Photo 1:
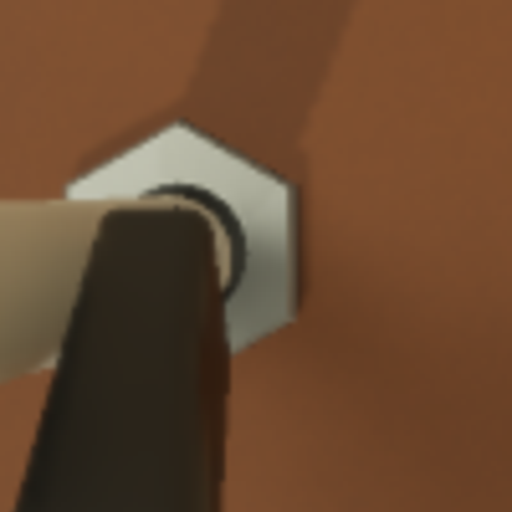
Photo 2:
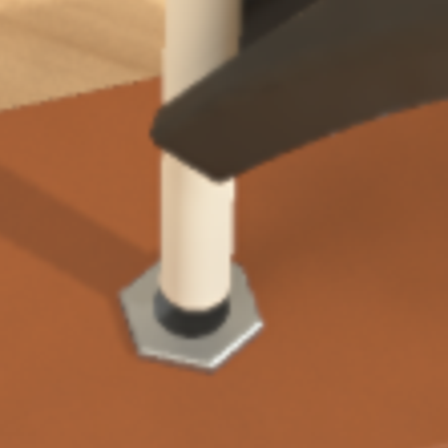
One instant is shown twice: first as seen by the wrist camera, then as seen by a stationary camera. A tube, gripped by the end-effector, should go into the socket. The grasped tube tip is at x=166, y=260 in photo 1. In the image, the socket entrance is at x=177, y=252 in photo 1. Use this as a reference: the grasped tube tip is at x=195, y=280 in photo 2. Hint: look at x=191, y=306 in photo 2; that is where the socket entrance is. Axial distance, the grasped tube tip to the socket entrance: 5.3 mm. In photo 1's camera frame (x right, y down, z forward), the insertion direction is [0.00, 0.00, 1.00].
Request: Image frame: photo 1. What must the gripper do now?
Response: It's lined up and straight, so slide it straight in.
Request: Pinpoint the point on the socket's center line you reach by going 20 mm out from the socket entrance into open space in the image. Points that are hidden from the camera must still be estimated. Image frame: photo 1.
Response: x=113, y=264
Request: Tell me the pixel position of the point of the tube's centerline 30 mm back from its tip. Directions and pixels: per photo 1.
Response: x=58, y=280
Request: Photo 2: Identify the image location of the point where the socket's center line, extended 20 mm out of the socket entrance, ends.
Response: x=194, y=211
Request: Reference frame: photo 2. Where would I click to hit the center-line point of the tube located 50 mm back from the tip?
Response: x=202, y=28
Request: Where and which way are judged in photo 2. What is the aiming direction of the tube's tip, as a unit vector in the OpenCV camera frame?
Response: [-0.06, 0.54, 0.84]
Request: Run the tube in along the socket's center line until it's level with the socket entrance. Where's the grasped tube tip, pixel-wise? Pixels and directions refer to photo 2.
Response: x=194, y=305
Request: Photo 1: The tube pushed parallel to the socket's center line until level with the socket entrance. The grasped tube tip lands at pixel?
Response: x=182, y=257
